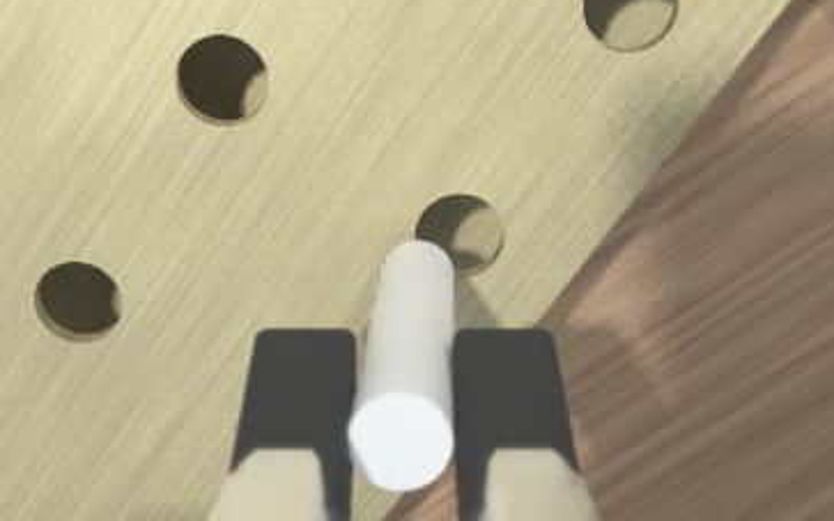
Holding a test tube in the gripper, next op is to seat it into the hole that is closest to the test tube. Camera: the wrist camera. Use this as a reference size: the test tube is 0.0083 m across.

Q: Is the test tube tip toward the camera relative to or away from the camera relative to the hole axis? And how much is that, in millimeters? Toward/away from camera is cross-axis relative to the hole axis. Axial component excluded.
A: away, 3.4 mm
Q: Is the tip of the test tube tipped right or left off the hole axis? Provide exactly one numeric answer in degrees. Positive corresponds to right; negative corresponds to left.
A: 1.3
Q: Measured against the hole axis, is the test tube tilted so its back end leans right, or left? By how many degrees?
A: left, 1.3 degrees
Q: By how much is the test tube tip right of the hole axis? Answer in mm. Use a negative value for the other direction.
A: -5.0
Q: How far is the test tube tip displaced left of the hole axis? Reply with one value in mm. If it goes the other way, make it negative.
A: 5.0
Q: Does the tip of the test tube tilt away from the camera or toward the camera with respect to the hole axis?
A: away
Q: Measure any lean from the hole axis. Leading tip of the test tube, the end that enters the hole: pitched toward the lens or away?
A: Away
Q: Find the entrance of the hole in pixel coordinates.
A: (459, 236)
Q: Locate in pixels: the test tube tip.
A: (417, 273)
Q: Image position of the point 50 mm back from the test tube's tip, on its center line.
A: (402, 422)
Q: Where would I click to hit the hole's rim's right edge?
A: (504, 234)
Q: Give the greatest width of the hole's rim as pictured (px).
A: 90 px
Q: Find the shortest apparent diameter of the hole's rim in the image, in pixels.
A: 84 px
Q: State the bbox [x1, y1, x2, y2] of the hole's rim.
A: [414, 193, 504, 278]
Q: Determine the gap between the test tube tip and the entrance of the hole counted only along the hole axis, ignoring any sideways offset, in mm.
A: 2.5 mm
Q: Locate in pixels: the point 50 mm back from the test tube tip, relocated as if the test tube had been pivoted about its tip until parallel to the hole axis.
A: (418, 486)
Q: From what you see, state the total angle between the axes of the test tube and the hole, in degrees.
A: 6.9 degrees
